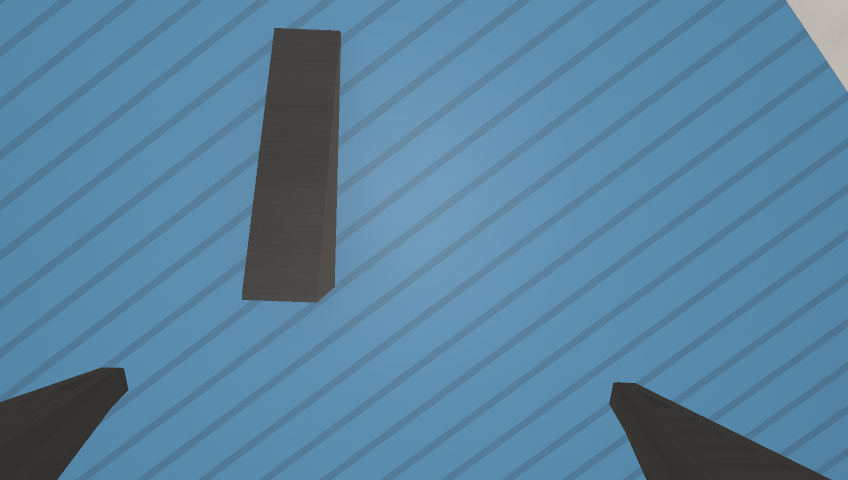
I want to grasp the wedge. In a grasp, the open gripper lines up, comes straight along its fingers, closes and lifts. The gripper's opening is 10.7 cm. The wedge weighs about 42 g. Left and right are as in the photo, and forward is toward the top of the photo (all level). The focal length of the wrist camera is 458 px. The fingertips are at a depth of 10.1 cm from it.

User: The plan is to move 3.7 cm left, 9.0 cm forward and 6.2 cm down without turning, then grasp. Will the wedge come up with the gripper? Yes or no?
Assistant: No
